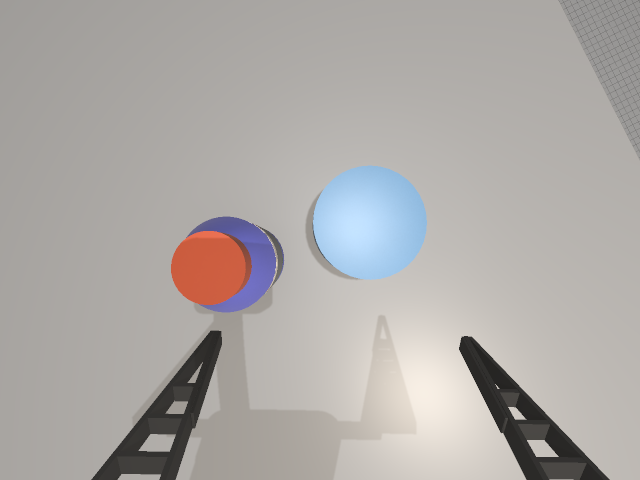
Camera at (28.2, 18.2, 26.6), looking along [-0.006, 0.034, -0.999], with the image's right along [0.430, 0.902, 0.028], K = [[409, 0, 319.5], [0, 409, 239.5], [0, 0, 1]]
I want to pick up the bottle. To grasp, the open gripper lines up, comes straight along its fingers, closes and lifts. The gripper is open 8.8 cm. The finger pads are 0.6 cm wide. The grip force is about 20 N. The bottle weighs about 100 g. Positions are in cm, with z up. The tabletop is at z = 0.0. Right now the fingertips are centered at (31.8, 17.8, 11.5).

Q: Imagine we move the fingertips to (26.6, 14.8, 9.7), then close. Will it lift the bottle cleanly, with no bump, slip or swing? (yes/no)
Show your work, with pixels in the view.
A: Open fingertips: (110, 245) and (325, 251)
Their height above the table: 9.7 cm
Way in: clear.
The fingers overlap it by 1.7 cm from their tips.
Width at the pads: 2.7 cm
Once gripped, the pads press on it head-on.
Weight: about 100 g
Center of mass: (237, 262)
The pads can hold that.
Answer: yes
